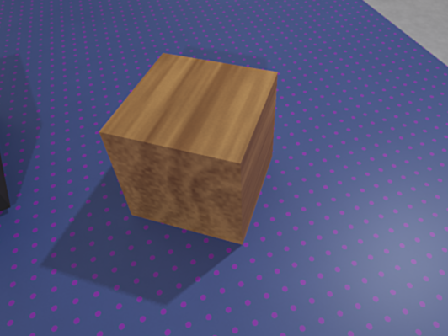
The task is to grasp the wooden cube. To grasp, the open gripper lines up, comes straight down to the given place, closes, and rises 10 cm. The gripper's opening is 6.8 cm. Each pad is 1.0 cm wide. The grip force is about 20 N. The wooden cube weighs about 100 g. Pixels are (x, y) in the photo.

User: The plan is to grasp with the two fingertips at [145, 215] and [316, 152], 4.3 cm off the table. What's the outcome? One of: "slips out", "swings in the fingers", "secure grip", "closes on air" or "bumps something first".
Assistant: slips out
